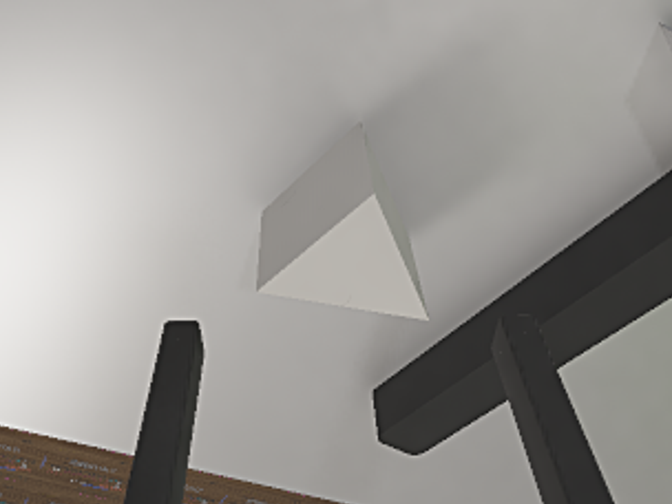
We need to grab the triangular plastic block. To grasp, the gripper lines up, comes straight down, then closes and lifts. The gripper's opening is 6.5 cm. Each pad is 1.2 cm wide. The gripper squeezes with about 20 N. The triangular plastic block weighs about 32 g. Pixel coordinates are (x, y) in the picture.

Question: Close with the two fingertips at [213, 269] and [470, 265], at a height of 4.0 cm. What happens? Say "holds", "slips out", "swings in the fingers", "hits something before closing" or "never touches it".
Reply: never touches it
